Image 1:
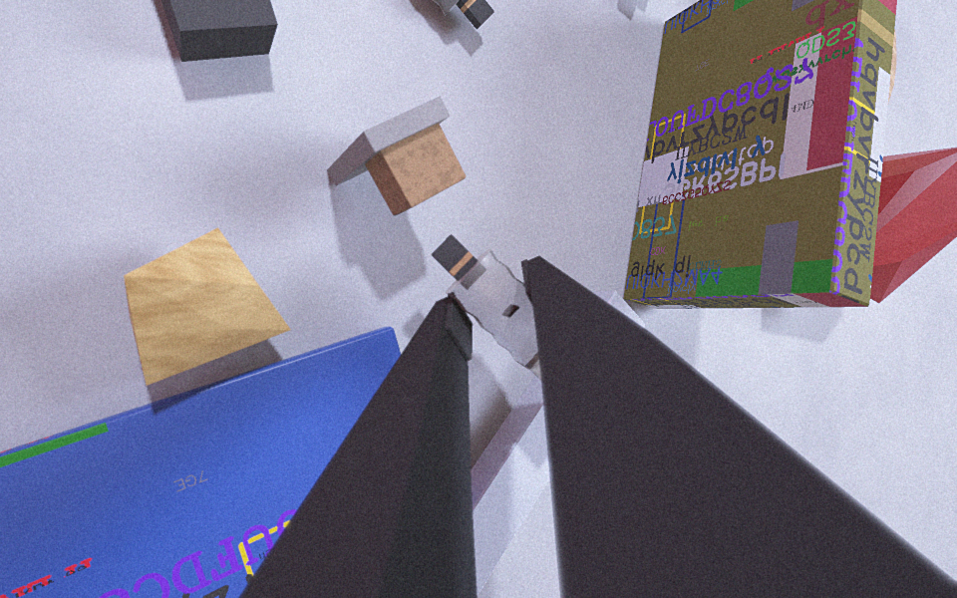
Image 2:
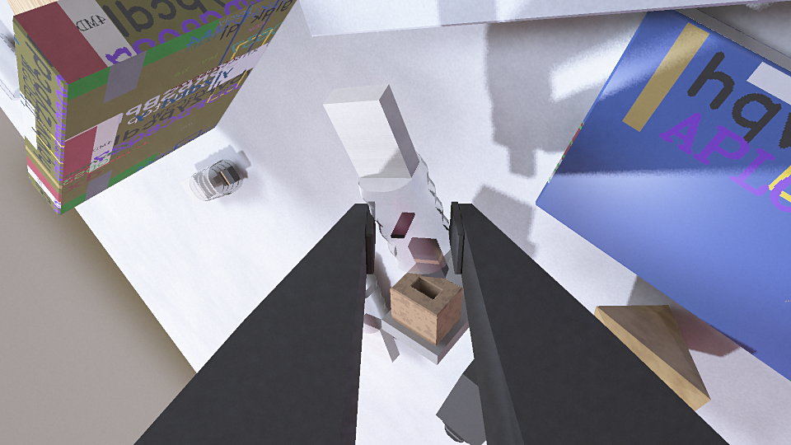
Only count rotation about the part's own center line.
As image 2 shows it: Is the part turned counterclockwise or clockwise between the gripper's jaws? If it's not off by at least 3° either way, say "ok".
clockwise
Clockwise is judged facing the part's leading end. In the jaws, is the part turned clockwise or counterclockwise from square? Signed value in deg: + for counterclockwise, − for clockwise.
22
